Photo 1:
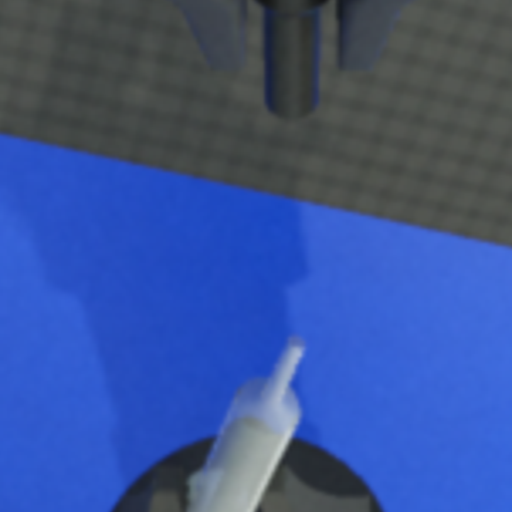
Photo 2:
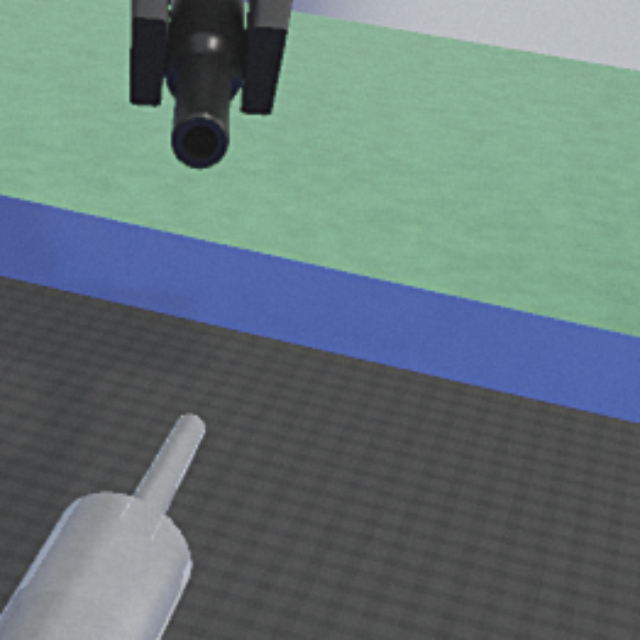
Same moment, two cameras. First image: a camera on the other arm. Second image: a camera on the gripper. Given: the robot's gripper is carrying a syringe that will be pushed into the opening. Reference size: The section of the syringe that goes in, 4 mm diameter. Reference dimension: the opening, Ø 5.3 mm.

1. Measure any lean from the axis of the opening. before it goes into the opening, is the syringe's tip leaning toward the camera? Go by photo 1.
no

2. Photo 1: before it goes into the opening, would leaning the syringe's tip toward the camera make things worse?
no

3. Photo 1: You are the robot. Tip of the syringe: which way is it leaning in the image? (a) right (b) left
a

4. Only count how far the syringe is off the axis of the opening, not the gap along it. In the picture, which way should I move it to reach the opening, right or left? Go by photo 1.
left

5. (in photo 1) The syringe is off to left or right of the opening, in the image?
Right
